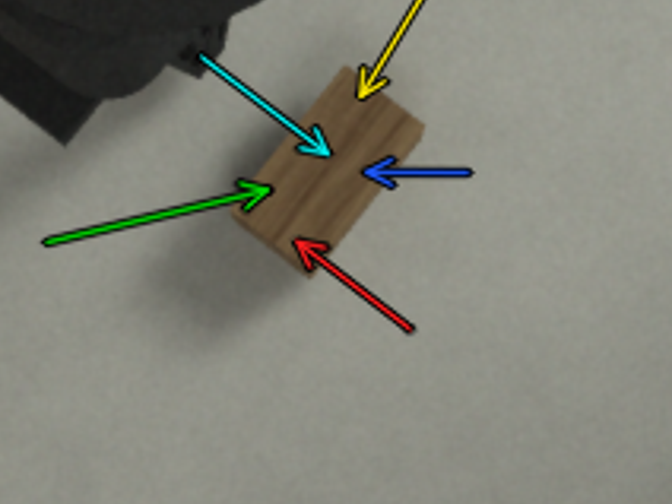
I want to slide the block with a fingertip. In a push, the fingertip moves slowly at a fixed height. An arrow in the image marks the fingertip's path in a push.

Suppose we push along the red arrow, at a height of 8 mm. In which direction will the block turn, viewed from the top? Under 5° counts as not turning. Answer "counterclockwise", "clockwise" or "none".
clockwise

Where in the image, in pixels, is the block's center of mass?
(327, 173)
